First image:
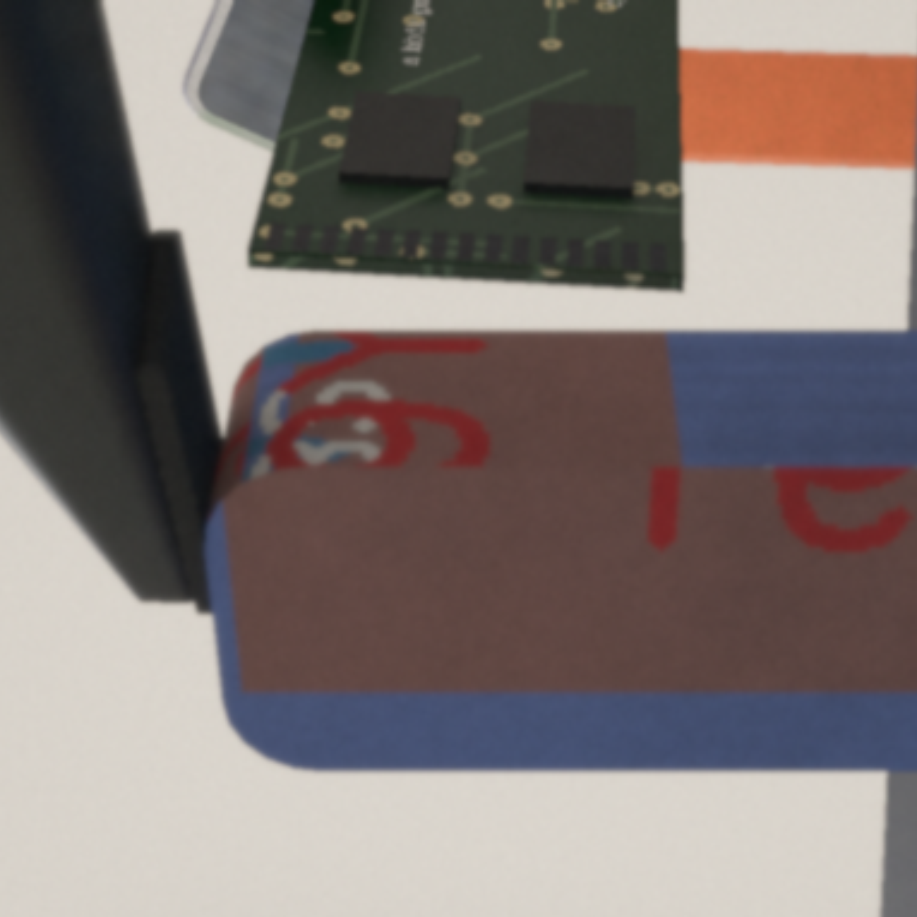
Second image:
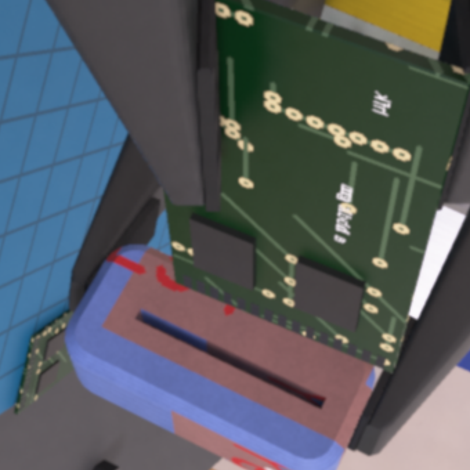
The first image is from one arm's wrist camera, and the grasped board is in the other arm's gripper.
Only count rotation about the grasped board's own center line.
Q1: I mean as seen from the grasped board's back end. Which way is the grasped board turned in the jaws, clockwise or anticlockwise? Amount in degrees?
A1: 24.8° clockwise
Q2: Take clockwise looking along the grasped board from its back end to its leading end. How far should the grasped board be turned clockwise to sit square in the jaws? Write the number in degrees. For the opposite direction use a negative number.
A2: -24.8
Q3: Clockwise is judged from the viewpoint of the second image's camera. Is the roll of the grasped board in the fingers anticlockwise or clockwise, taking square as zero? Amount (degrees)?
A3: 24.8° clockwise
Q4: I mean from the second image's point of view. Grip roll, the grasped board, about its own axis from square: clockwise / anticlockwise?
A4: clockwise
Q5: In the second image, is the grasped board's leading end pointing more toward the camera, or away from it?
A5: away
